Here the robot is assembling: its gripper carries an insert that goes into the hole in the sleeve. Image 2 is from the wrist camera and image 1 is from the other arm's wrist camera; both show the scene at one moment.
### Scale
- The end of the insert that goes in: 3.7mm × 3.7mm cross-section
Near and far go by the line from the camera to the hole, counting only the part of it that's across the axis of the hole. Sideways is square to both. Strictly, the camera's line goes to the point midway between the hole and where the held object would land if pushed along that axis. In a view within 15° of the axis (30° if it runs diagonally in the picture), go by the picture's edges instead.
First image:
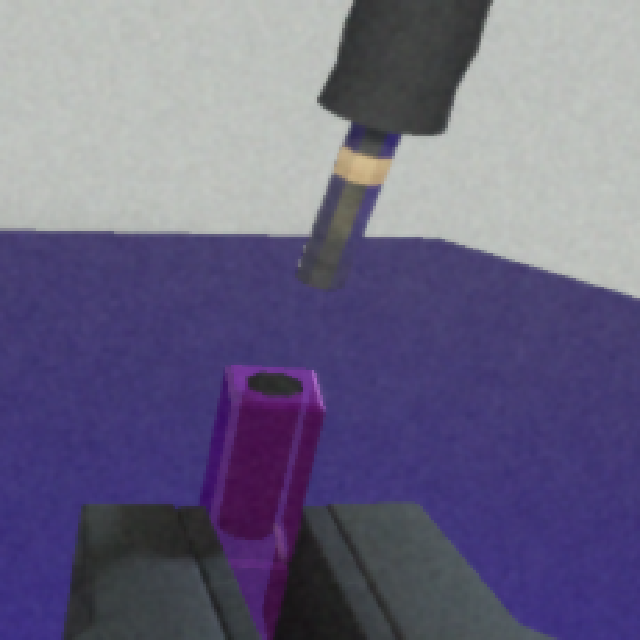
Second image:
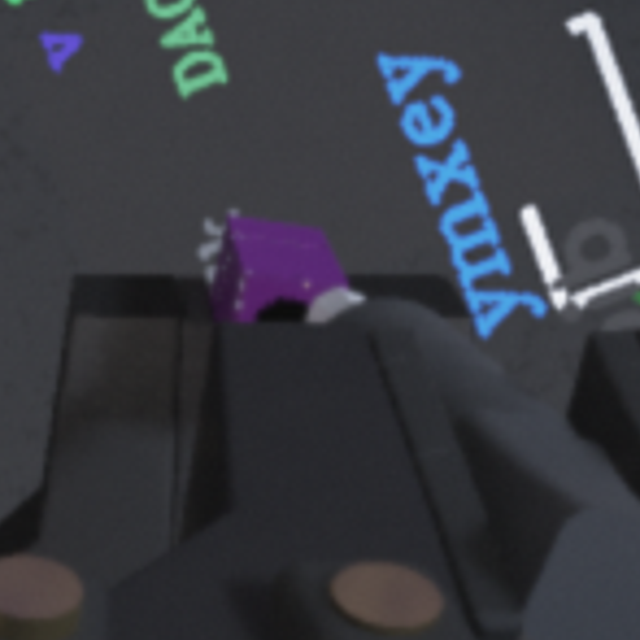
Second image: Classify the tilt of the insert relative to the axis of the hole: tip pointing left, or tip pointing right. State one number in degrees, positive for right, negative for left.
-8
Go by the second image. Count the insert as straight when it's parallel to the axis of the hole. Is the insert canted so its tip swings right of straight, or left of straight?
Left
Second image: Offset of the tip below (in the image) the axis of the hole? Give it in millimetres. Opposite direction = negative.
-2.4
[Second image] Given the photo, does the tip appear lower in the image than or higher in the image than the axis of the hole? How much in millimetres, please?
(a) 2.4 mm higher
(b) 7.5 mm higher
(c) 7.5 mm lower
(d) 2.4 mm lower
a
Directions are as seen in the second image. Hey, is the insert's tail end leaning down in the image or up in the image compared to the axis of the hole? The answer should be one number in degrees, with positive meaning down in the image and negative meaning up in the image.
+1
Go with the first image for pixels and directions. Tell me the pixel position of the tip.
(319, 280)
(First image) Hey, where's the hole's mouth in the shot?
(274, 384)
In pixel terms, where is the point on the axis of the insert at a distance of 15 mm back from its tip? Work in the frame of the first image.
(391, 86)
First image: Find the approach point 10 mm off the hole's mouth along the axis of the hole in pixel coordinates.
(299, 263)
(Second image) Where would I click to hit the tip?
(336, 317)
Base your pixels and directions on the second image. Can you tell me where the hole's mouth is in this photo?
(285, 328)
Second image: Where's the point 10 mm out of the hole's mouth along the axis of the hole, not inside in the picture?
(296, 360)
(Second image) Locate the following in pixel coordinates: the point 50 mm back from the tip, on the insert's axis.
(584, 553)
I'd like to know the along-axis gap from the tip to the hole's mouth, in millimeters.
7.7 mm
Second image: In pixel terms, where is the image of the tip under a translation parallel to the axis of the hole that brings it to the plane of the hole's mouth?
(326, 294)
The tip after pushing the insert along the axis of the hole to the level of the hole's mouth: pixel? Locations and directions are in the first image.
(299, 371)
